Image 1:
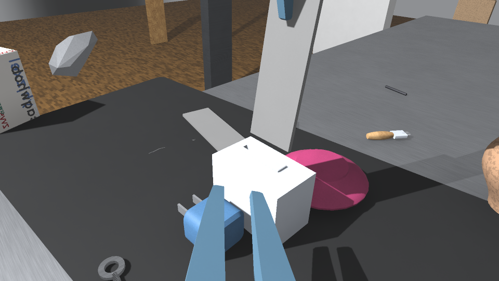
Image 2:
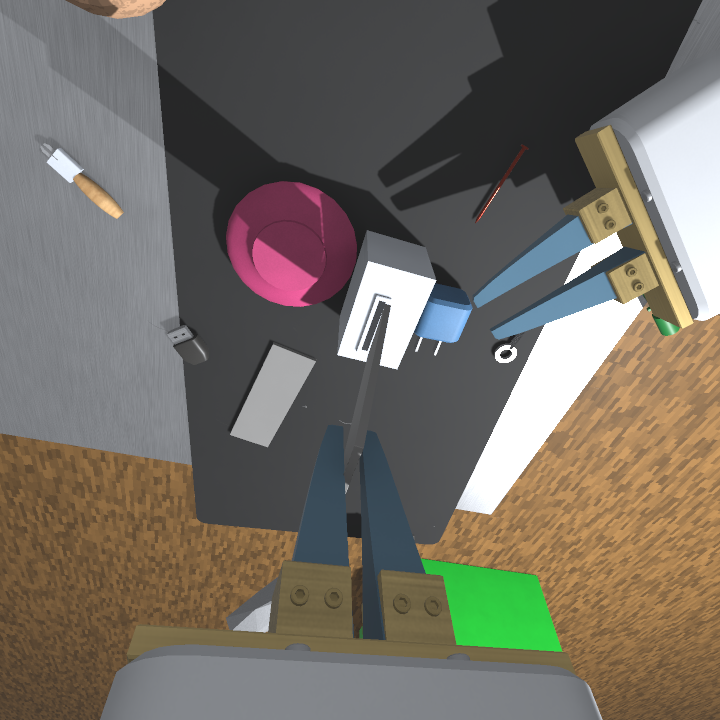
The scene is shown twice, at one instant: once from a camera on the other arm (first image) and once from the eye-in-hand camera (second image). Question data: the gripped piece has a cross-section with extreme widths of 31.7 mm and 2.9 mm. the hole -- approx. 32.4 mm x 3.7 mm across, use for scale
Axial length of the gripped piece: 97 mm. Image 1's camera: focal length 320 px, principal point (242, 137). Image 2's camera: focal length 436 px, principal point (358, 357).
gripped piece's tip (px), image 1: (269, 141)
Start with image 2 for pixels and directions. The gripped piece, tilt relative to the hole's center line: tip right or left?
right
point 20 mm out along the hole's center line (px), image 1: (262, 129)
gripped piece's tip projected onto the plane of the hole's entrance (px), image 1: (268, 160)
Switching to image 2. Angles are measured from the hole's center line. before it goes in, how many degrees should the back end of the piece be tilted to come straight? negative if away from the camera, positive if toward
-3°
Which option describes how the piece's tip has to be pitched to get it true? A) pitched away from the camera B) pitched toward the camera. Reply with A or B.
B
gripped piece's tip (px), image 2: (379, 331)
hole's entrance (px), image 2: (373, 326)
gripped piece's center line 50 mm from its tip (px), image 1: (283, 62)
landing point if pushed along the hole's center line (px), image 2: (378, 316)
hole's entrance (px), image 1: (261, 155)
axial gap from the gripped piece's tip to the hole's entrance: 1.44 cm
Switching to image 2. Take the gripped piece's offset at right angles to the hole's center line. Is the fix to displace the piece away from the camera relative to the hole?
Yes
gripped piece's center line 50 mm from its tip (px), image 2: (365, 390)
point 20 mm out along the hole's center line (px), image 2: (374, 347)
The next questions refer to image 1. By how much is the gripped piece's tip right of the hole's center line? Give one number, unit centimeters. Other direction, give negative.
+0.47
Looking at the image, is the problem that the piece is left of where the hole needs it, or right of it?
It's right of it.
